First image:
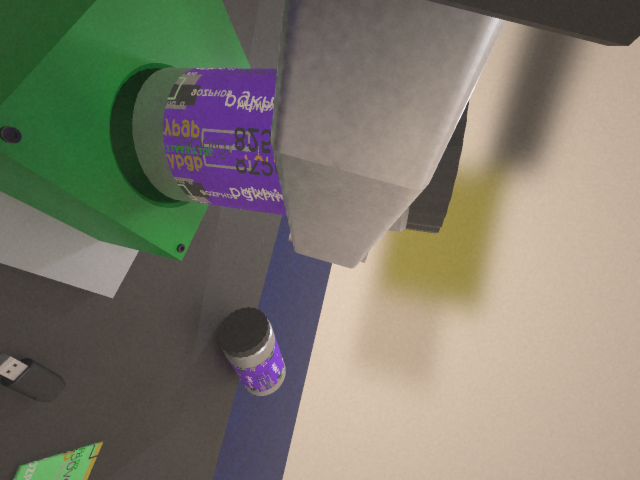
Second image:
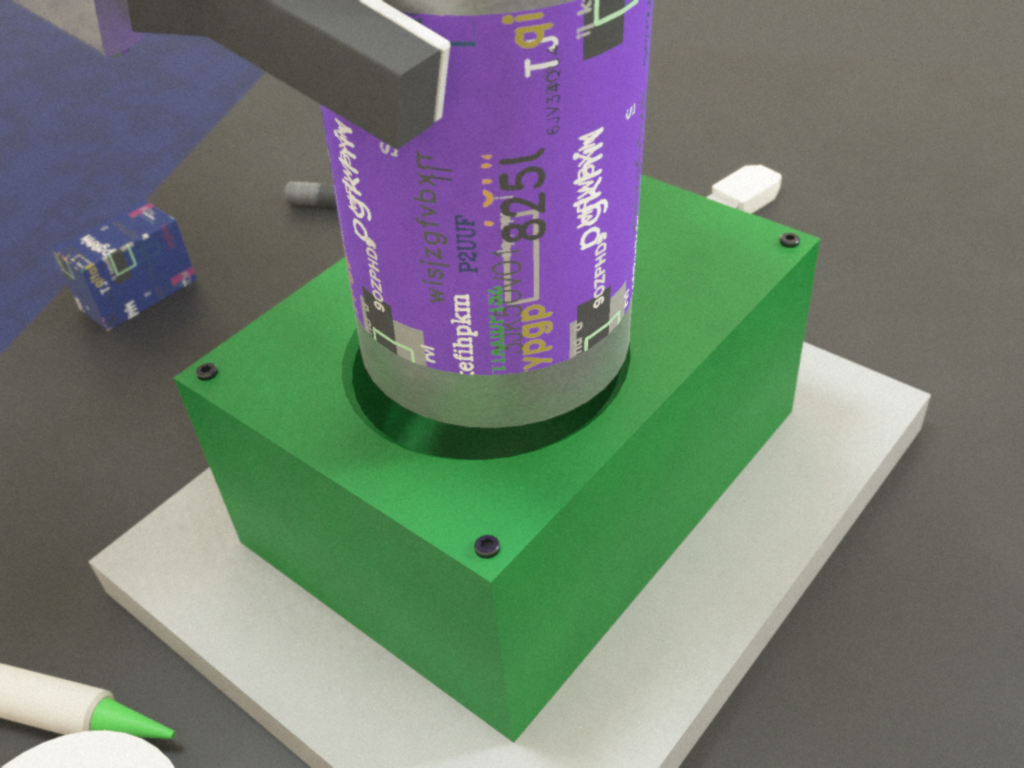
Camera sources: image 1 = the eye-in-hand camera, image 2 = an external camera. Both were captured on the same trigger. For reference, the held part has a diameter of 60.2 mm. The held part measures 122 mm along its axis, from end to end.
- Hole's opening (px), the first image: [174, 140]
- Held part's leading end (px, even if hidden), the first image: [182, 138]
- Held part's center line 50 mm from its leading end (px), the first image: [276, 146]
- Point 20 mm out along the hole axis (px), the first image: [208, 144]
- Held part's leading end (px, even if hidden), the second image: [495, 339]
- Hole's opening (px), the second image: [485, 353]
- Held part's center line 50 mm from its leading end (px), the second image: [485, 142]
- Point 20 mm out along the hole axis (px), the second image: [477, 283]
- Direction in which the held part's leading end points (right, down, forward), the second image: [0.02, 0.73, 0.68]
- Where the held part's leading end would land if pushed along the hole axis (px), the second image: [496, 347]
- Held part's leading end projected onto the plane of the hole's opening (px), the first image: [177, 137]
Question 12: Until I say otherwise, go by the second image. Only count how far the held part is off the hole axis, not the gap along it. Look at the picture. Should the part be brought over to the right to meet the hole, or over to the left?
left
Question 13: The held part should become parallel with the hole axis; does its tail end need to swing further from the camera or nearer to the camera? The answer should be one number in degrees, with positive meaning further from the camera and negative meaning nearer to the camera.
-1
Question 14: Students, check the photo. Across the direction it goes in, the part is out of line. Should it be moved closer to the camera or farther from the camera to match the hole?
Closer
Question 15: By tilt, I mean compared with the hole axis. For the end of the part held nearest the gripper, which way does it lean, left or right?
right
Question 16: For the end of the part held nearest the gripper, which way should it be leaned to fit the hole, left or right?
left
